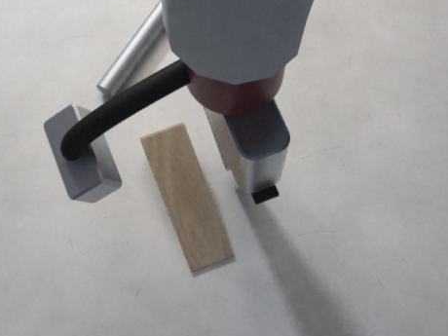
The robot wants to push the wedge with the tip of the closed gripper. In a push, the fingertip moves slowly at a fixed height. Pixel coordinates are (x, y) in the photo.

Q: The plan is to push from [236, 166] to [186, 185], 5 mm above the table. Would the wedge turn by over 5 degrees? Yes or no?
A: No
